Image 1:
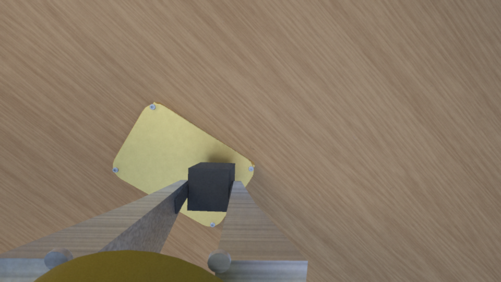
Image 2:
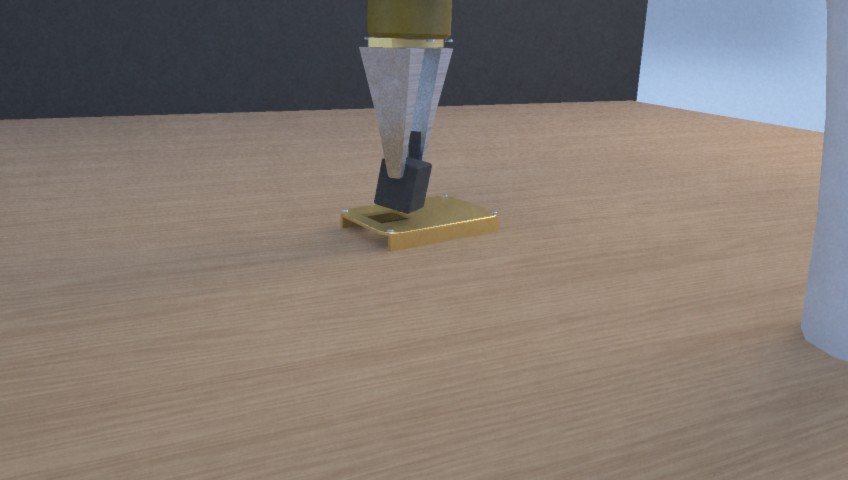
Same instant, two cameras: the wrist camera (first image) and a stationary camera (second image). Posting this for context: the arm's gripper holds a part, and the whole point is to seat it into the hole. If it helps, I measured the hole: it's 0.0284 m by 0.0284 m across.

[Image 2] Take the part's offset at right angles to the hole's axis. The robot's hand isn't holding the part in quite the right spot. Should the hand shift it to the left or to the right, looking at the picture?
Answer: It should shift it to the left.

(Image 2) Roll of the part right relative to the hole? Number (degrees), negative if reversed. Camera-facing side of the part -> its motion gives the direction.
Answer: 32

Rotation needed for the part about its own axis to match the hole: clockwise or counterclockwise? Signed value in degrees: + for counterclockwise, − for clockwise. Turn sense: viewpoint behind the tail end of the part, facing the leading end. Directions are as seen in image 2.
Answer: -32

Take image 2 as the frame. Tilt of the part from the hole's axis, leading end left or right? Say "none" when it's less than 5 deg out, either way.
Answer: Left

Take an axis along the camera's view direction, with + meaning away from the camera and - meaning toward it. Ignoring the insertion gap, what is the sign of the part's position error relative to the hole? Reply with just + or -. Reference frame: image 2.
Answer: -

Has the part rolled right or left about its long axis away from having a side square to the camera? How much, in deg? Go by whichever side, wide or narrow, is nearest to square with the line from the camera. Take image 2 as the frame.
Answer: 21 deg left
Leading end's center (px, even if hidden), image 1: x=217, y=179
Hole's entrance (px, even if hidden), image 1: x=209, y=188
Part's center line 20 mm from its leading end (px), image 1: x=212, y=185
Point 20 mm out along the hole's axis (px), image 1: x=205, y=199
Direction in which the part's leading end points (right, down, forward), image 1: [0.01, -0.02, 1.00]
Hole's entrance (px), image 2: x=387, y=216
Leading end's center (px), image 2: x=398, y=206
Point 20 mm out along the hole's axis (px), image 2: x=387, y=189
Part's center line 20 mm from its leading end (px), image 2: x=404, y=179
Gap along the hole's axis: 11.0 mm
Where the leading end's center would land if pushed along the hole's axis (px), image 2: x=398, y=221
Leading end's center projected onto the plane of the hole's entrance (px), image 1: x=219, y=174

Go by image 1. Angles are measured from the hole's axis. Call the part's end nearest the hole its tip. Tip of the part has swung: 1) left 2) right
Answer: 2

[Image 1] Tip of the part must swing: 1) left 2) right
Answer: 1

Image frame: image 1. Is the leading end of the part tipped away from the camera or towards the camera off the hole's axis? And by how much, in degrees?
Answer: 8 deg away

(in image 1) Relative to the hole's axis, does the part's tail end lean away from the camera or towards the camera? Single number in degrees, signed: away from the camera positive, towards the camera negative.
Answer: -8

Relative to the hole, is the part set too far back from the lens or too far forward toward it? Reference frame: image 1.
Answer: Too far forward toward the lens, 14.5 mm.

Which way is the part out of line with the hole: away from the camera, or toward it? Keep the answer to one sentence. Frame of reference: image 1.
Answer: It is out of line toward the camera.
